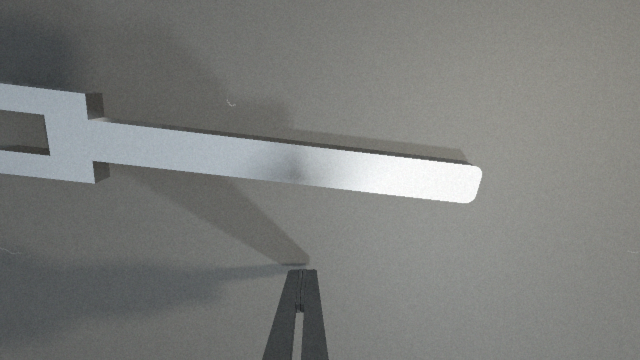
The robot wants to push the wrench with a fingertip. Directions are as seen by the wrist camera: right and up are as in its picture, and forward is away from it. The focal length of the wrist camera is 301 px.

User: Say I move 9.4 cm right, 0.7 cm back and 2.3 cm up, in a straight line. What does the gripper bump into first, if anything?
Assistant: Nothing
